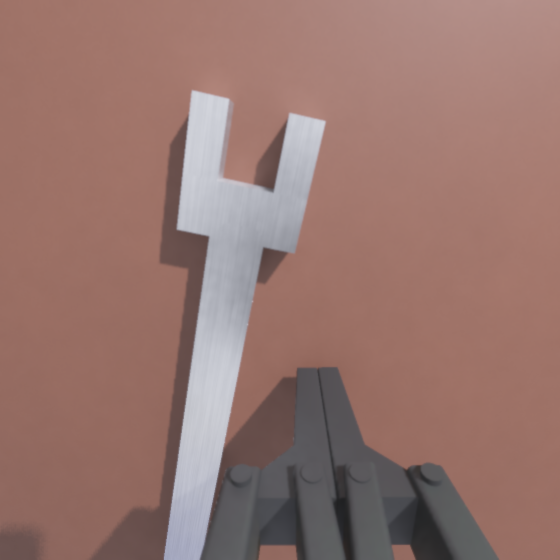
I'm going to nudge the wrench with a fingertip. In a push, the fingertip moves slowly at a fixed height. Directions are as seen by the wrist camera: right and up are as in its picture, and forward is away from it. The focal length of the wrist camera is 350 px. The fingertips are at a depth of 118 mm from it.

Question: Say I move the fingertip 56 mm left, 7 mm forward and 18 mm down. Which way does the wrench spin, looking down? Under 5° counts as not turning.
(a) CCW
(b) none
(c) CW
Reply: c

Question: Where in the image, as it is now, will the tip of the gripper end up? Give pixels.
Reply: (157, 429)

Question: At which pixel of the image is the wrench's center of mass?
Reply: (215, 372)
